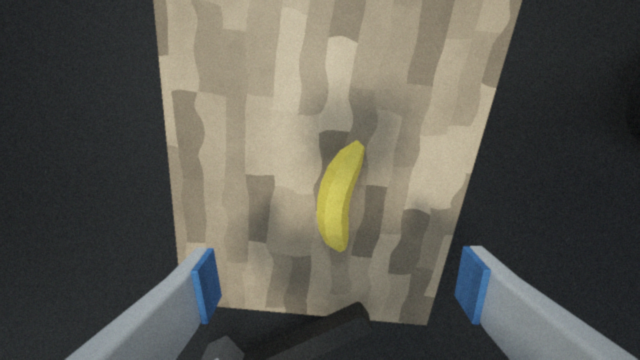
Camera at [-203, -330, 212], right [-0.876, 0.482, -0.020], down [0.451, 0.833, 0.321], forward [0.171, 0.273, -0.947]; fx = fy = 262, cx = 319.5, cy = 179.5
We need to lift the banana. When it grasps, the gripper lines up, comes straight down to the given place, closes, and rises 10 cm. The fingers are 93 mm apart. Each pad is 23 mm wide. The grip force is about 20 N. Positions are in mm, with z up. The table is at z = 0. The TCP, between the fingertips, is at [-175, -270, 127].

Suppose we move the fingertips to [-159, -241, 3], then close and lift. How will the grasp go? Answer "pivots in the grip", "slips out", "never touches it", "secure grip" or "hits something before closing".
secure grip

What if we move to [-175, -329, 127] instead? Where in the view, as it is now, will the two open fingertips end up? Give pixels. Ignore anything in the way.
[113, 140] and [395, 135]

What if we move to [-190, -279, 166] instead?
[182, 324] and [590, 325]

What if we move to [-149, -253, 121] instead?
[198, 313] and [408, 313]

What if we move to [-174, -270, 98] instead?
[238, 235] and [426, 234]

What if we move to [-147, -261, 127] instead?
[176, 313] and [399, 313]

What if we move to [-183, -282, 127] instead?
[217, 239] and [468, 238]

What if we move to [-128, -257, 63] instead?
[210, 251] and [349, 250]

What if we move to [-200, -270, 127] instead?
[271, 246] and [522, 245]
